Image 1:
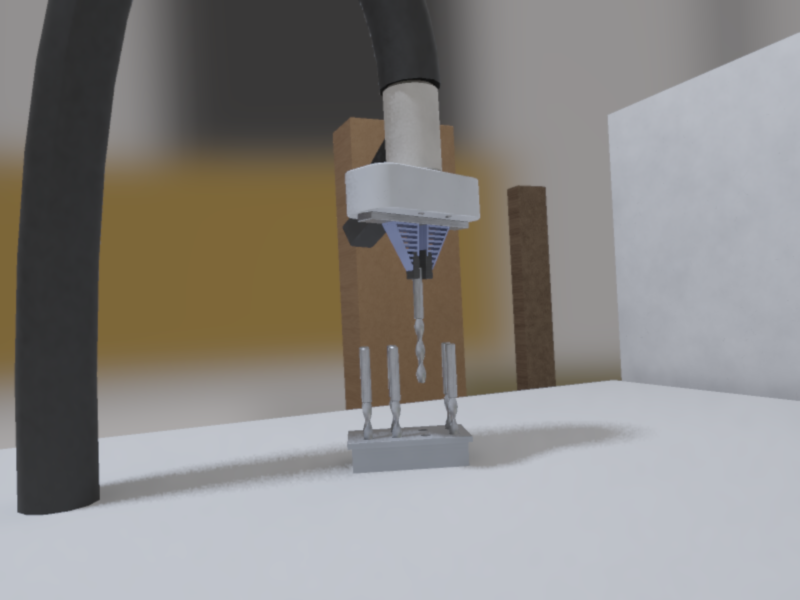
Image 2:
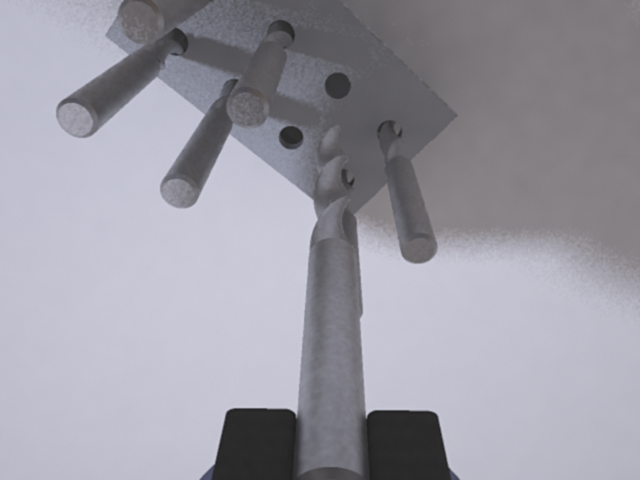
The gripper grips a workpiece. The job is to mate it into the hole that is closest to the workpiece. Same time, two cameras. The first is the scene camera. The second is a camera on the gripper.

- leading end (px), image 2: (333, 139)

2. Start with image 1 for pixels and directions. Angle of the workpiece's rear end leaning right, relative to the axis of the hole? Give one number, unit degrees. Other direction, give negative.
0
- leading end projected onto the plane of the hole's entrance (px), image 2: (333, 93)
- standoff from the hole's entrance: 40.5 mm
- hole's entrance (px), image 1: (422, 430)
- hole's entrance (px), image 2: (337, 85)

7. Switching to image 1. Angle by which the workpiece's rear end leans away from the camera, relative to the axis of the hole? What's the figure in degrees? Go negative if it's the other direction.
0
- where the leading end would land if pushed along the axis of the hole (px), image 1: (423, 430)
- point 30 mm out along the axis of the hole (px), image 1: (421, 394)

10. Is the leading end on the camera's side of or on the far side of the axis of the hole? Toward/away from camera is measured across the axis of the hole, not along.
camera's side

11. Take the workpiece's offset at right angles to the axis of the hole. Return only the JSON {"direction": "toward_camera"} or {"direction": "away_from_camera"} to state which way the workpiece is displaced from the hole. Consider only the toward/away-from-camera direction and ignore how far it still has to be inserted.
{"direction": "toward_camera"}
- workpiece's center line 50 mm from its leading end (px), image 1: (419, 323)
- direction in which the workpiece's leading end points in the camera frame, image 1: [0.04, 1.00, -0.01]
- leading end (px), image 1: (421, 382)
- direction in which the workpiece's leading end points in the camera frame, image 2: [0.02, -0.53, 0.85]
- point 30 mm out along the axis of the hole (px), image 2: (338, 116)
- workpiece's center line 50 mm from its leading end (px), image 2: (332, 244)
